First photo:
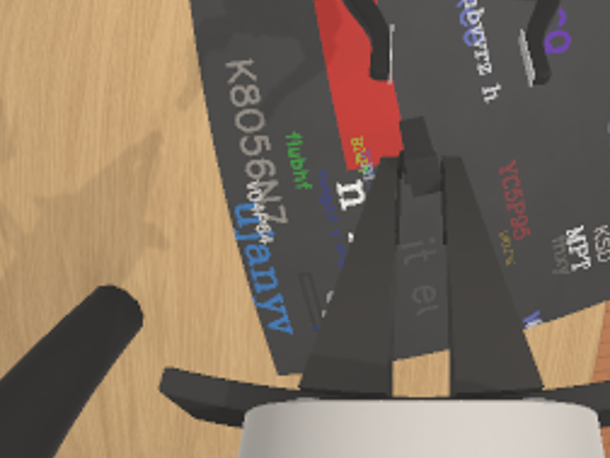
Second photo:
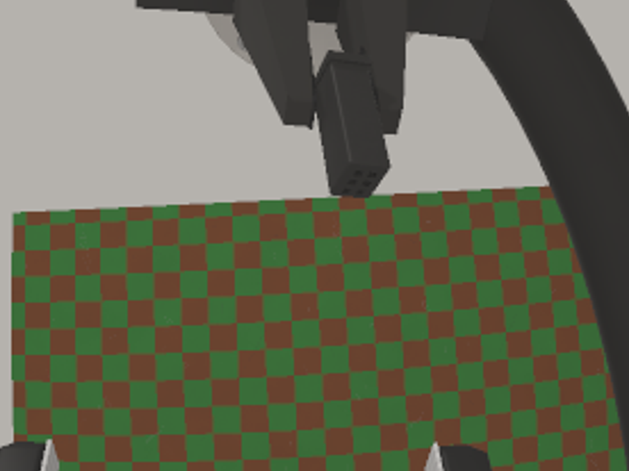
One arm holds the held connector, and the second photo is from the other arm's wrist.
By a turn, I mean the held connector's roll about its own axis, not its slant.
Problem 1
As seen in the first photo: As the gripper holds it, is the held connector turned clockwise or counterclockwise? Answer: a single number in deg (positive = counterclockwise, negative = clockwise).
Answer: 11
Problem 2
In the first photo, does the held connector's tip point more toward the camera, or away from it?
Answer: away
